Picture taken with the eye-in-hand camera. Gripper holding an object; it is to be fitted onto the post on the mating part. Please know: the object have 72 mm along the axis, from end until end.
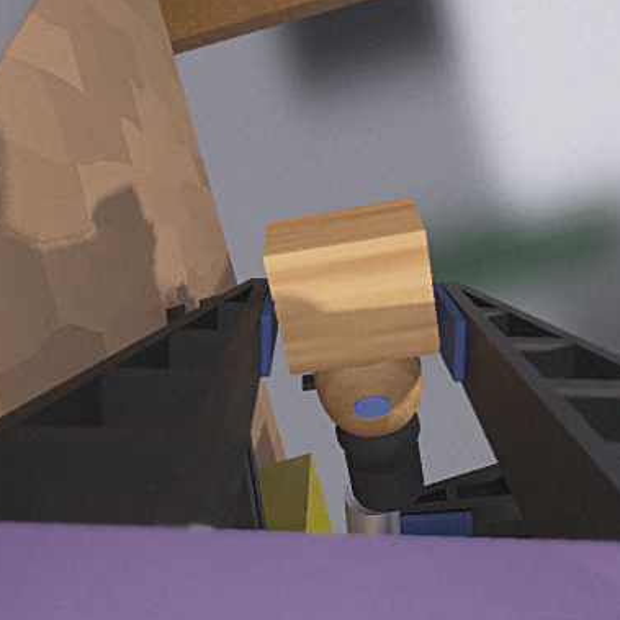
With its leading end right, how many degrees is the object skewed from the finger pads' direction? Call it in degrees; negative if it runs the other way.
+11.1
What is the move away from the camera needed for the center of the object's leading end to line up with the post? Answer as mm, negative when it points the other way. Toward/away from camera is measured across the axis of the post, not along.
+1.7
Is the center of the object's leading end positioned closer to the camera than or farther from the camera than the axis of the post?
closer
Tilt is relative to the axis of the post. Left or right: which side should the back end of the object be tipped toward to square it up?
Right
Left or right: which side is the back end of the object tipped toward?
Left
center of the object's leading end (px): (387, 484)
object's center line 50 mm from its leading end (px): (356, 314)
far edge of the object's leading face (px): (385, 457)
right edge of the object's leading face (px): (424, 480)
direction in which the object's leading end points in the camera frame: [0.19, 0.91, 0.38]
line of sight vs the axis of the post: 43.9°
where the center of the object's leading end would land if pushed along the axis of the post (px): (388, 498)
